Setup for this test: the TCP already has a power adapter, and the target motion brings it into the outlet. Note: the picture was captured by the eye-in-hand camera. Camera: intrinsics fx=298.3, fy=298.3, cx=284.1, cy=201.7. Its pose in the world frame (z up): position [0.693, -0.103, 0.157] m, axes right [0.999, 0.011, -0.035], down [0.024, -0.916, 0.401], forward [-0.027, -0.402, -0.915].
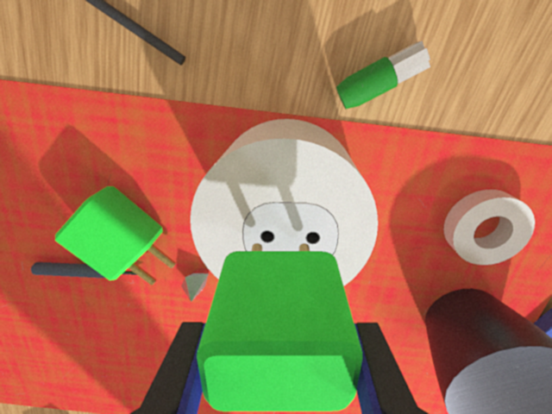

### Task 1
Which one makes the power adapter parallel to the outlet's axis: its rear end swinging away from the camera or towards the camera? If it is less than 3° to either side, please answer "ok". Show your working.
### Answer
If it were straight, the power adapter would be seen about 32° from end-on
It's seen about 34° from end-on
Its rear end leans 34 - 32 = 2° away from the camera, so its leading end points towards the camera
=> ok
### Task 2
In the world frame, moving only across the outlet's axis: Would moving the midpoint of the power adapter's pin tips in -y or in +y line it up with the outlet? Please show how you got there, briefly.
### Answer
Move right ≈ 3.6 mm, along [1.00, -0.04, 0.00]
Move away from the camera ≈ -2.0 mm, along [-0.04, -1.00, 0.00]
y: 3.6 × -0.04 + -2.0 × -1.0 = 1.9 mm
=> +y
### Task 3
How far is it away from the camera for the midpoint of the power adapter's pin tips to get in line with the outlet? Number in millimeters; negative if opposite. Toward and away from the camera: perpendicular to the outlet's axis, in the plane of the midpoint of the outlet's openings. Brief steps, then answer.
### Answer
Leading end at (280, 246), outlet at (290, 237)
Gap along the axis ≈ 4.7 mm
Pushed straight in, it lands at (281, 240)
Its miss has a component of 4.2 px away from the camera
Scale that way ≈ 2.06 px/mm
Offset = 4.2 / 2.06 = 2.0 mm
=> -2.0
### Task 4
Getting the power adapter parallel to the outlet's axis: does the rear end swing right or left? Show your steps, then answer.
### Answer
Leading end at (280, 246)
50 mm back along its center line: (280, 357)
If it were straight, that would be at (271, 353)
The difference has a component of 8.7 px right
At about 3.94 px/mm, that's 8.7 / 3.94 = 2.2 mm
Its rear end leans asin(2.2 / 50) = 3° that way, so its leading end points left
=> left
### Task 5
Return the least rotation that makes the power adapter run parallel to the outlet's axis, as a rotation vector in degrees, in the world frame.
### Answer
[-1, -2, 0]
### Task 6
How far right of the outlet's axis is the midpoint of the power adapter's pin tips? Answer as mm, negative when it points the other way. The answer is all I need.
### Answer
-3.6
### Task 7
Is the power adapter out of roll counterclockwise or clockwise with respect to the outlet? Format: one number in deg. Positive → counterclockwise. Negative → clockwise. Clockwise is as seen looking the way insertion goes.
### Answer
0
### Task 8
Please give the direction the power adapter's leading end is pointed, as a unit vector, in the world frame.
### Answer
[-0.04, 0.03, -1.00]
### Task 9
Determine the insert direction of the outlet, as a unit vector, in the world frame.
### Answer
[0.00, 0.00, -1.00]
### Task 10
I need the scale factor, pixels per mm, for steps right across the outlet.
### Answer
2.4
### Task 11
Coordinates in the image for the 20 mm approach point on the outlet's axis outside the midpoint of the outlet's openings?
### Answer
(289, 265)
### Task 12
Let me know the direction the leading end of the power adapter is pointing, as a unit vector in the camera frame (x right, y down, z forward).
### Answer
[-0.01, -0.42, 0.91]
